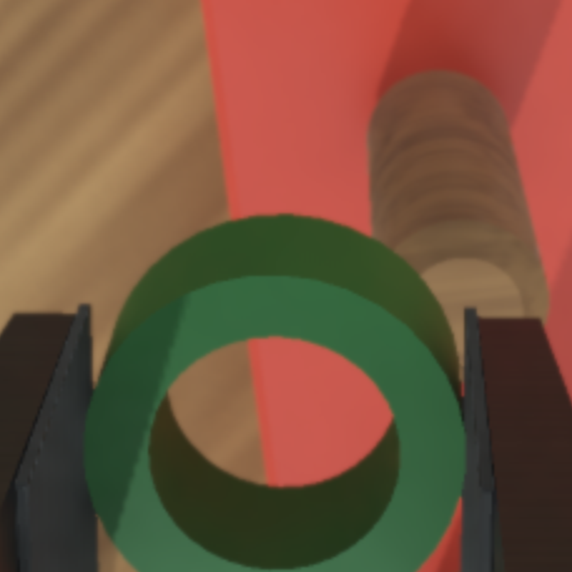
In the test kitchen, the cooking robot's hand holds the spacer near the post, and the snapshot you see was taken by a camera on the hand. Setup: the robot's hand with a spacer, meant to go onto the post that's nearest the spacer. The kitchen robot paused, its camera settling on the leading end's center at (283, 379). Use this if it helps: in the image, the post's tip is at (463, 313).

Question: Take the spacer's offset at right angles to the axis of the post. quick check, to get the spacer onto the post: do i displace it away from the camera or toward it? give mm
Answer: away from the camera, 8.3 mm

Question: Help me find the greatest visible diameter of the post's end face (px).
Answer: 119 px

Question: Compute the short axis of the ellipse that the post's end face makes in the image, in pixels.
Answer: 110 px

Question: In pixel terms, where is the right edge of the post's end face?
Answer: (523, 310)

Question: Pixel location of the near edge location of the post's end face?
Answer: (461, 258)

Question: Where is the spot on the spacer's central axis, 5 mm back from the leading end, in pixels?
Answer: (278, 417)

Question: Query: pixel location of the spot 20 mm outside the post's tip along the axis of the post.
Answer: (483, 447)

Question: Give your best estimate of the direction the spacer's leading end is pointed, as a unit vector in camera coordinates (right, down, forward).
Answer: [0.02, -0.23, 0.97]

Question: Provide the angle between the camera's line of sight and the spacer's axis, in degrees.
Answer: 24 deg

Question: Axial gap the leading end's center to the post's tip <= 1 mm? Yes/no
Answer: No

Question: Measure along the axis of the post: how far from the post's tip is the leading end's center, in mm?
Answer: 26.8 mm

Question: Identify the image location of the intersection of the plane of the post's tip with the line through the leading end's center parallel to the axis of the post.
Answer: (291, 209)

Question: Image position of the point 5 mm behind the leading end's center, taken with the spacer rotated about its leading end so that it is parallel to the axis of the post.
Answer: (281, 419)

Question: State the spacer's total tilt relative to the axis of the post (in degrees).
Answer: 2 deg
